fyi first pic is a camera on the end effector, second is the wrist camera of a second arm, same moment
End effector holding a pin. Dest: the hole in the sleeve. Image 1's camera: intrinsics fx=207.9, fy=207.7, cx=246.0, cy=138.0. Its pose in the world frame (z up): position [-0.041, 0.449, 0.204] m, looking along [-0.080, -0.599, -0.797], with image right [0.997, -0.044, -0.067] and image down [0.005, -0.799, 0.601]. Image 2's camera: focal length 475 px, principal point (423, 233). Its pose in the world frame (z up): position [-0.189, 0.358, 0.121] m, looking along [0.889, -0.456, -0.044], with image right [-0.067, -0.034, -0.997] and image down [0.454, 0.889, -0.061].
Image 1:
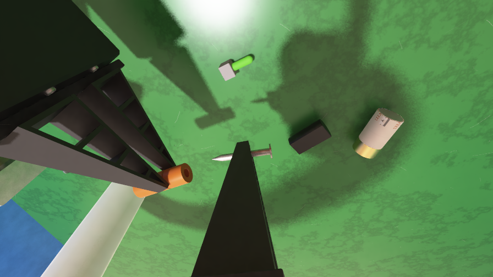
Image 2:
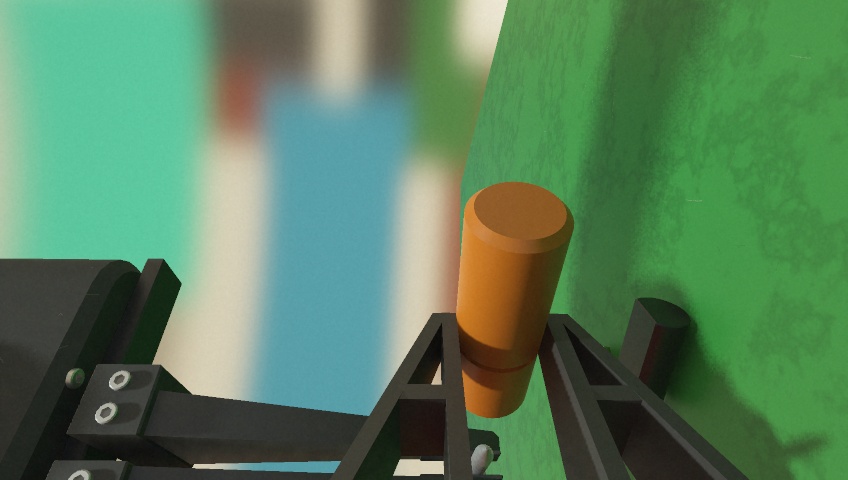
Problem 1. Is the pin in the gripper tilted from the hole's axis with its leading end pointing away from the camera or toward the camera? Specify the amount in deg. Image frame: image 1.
7° toward

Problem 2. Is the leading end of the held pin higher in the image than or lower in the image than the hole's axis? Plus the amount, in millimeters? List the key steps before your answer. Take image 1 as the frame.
Leading end at (212, 159), hole at (187, 172)
Gap along the axis ≈ 22.1 mm
Pushed straight in, it lands at (185, 168)
Its miss has a component of 4.7 px up in the image
Scale that way ≈ 1.39 px/mm
Offset = 4.7 / 1.39 = 3.4 mm
So: 3.4 mm higher

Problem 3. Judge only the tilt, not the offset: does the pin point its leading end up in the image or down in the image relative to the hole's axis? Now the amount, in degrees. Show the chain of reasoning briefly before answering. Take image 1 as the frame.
Leading end at (212, 159)
30 mm back along its center line: (254, 153)
If it were straight, that would be at (252, 145)
The difference has a component of 8.1 px down in the image
At about 1.5 px/mm, that's 8.1 / 1.5 = 5.4 mm
Its rear end leans asin(5.4 / 30) = 10° that way, so its leading end points up in the image
So: 10° up

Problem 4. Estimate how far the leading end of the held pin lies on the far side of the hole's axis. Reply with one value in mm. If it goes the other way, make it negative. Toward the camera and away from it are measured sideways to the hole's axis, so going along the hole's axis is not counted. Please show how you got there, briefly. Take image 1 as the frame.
Image 1: leading end at (212, 159), hole at (187, 172)
Image 2: leading end at (487, 448), hole at (488, 382)
Let g be the gap along the axis, d the offset away from image 1's camera, and s the offset downward in image 1
s ≈ -3.4 mm
In image 1 it looks 18.6 mm out along the axis: 0.85 g + 0.52 d + 0.01 s = 18.6
In image 2 it looks 13.7 mm out along the axis: 0.52 g - 0.66 d - 0.54 s = 13.7
Solving: g = 22.2 mm, d = -0.5 mm
So: -0.5
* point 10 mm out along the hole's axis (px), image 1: (199, 168)
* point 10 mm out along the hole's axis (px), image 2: (484, 407)
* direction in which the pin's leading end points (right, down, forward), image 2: [0.02, -0.58, -0.81]
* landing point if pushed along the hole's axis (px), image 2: (498, 396)

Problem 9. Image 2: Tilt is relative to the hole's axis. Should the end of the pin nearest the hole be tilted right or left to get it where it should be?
left

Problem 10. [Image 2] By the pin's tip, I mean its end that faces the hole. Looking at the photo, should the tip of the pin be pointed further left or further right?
It should be pointed further left.
